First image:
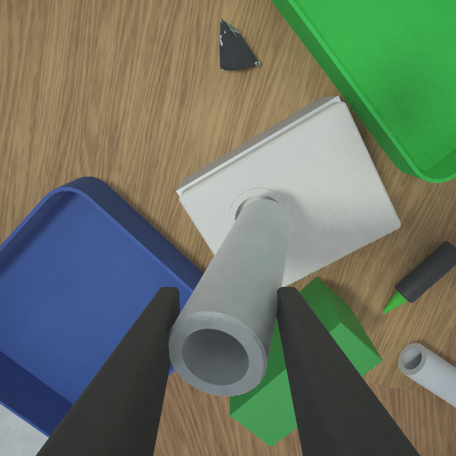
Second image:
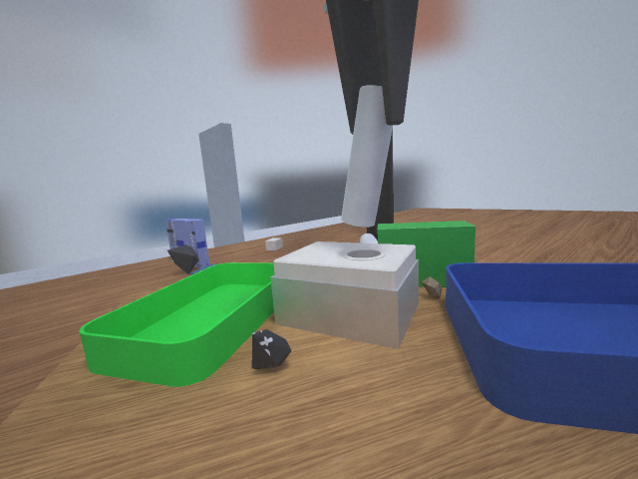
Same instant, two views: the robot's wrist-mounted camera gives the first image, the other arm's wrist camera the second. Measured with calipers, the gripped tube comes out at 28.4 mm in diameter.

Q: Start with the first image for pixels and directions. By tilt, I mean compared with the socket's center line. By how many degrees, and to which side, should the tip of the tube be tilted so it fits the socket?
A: 14° to the left
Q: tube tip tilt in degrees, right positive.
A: 14
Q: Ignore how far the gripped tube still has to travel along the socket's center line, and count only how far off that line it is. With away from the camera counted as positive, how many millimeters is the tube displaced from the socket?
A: -4.7 mm
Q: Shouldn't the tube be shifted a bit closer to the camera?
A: No
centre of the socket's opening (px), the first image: (259, 219)
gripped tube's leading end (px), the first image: (264, 225)
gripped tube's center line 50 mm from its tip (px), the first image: (247, 270)
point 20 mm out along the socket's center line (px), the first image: (262, 229)
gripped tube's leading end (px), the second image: (357, 221)
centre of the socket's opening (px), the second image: (363, 253)
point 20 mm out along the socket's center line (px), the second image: (362, 230)
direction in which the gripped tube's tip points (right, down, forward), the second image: [-0.11, 0.94, 0.33]
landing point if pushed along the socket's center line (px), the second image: (359, 254)
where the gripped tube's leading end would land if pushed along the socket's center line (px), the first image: (260, 211)
